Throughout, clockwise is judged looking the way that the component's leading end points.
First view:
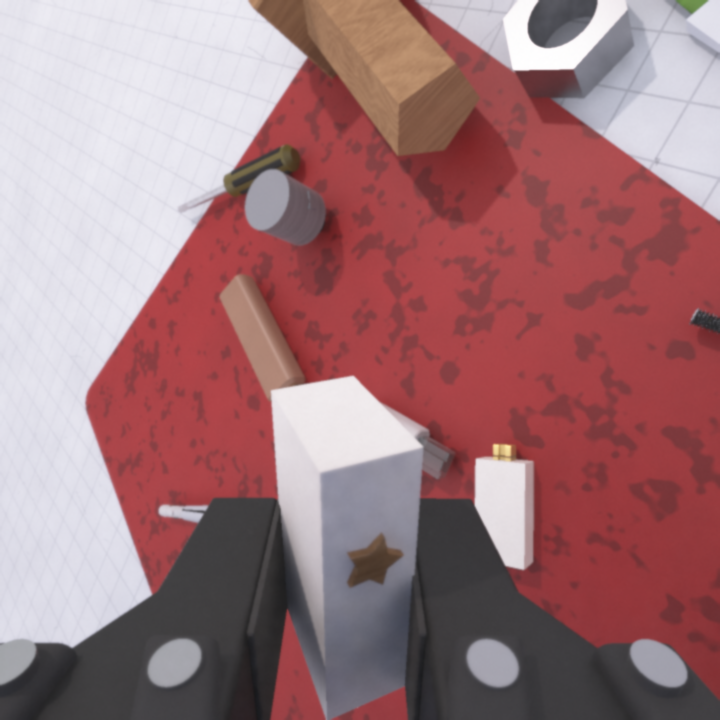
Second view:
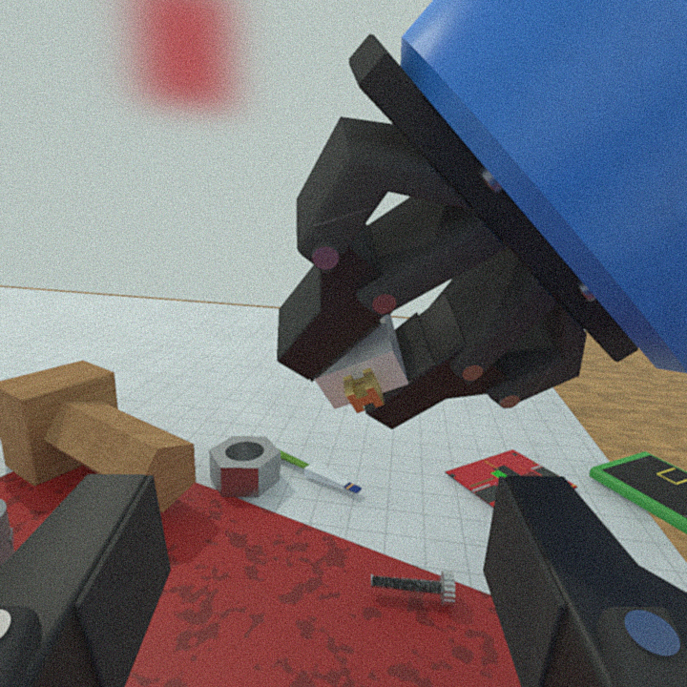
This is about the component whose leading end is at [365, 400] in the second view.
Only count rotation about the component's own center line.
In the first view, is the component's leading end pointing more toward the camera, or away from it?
Away
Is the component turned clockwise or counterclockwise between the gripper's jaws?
Counterclockwise
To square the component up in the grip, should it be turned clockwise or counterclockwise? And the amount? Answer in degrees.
Clockwise, 23.2°
